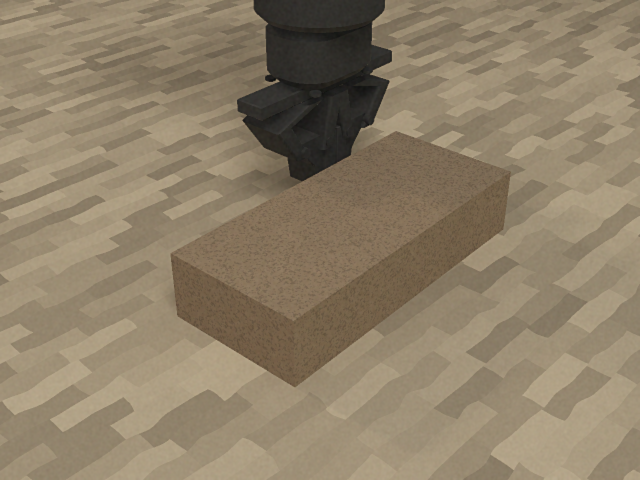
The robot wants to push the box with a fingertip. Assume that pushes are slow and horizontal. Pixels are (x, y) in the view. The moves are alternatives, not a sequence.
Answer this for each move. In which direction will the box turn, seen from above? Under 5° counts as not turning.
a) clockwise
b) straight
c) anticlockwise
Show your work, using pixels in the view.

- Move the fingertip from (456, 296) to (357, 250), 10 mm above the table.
Center of mass: (352, 240)
The line of the push goes through the center of mass.
That leaves almost no lever to turn it.
Answer: b

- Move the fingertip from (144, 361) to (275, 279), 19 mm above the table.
Center of mass: (352, 240)
The line of the push goes through the center of mass.
That leaves almost no lever to turn it.
Answer: b

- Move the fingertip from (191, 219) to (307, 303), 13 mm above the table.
Center of mass: (352, 240)
Looking along the push, its line passes 39 mm right of the center of mass.
Pushing on the right turns it counterclockwise.
Answer: c
